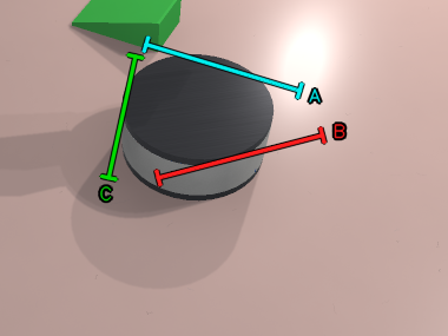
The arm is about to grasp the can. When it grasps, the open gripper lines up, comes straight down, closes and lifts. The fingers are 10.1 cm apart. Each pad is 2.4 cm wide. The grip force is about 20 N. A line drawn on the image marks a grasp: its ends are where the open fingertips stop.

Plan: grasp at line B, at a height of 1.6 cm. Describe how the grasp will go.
A finger hits the can on the way in.
